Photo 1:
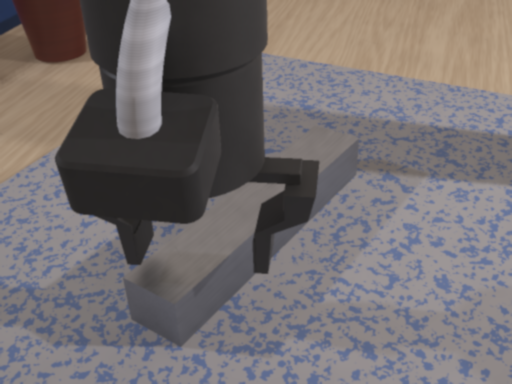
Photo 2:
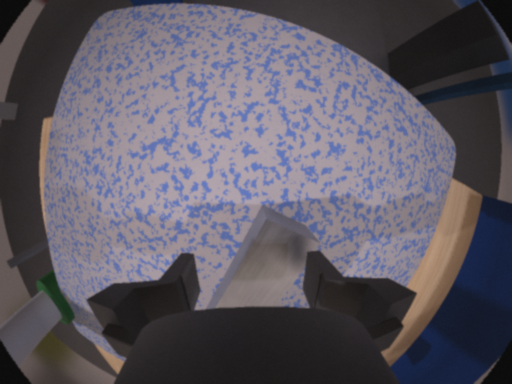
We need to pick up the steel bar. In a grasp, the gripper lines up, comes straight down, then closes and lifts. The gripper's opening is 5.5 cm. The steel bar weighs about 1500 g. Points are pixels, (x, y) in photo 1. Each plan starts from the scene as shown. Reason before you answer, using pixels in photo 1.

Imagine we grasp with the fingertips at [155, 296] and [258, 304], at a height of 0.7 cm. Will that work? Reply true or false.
Way in: a finger hits the steel bar at [142, 281].
Answer: false

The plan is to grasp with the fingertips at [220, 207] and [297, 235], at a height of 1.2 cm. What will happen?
Way in: clear.
The fingers overlap it by 1.7 cm from their tips.
Width at the pads: 3.4 cm
Once gripped, the pads press on it head-on.
Weight: about 1500 g
Center of mass: [259, 217], 0.1 cm horizontally from the middle of where it's gripped
The pads can hold that.
Answer: It's held firmly, and lifts cleanly.
